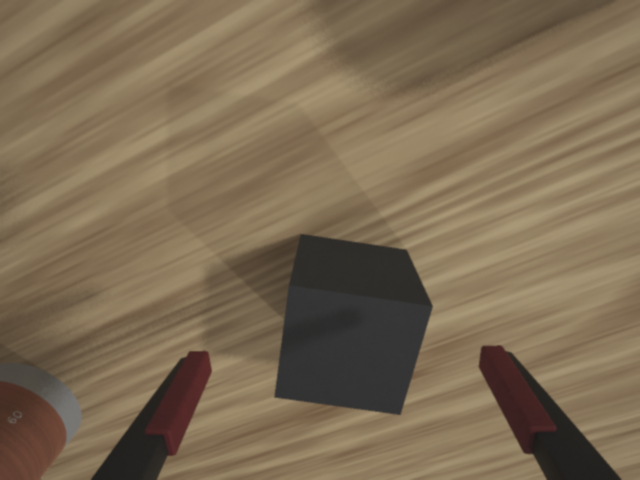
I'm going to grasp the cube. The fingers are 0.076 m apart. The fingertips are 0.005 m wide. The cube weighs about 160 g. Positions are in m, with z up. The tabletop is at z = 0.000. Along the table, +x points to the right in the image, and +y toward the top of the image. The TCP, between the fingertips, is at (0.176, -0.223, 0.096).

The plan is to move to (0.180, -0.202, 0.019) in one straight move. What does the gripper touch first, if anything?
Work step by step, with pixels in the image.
Path of the gripper's tip: (342, 358) to (348, 208)
Height above the table: 0.096 m to 0.019 m
Nothing is in the way.
Answer: Nothing

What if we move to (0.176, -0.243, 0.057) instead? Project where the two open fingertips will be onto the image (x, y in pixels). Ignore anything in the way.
(245, 337) and (436, 333)

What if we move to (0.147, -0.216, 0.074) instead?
(141, 299) and (367, 293)

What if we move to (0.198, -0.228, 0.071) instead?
(294, 328) and (515, 323)

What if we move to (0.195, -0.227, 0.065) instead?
(288, 314) and (500, 309)

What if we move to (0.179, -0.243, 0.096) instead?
(226, 414) and (477, 412)

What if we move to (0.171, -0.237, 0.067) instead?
(224, 340) and (429, 336)

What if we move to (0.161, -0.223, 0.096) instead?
(160, 359) and (425, 355)

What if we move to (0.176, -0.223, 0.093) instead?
(213, 355) and (476, 350)
